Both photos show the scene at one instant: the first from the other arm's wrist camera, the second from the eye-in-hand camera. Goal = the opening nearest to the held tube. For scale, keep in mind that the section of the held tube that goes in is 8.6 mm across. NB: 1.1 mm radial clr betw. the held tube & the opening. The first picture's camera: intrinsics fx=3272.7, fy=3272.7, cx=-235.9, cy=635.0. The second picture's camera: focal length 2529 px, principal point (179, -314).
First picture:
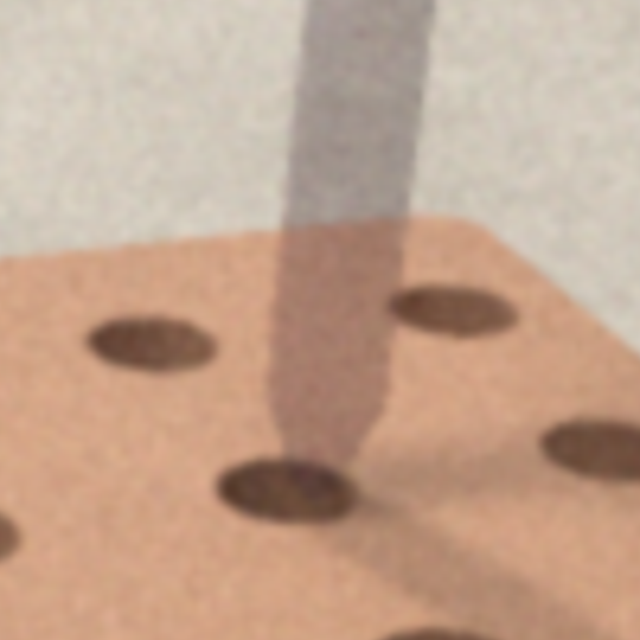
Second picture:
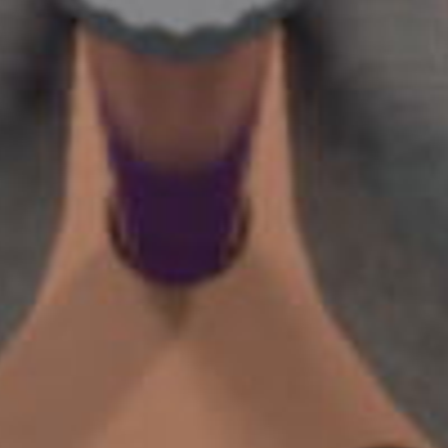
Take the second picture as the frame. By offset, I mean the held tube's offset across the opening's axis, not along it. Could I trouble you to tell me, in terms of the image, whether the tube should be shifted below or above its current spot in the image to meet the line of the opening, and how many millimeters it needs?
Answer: Above, 1.9 mm
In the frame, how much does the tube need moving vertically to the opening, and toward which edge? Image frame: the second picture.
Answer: 1.9 mm, toward the top edge
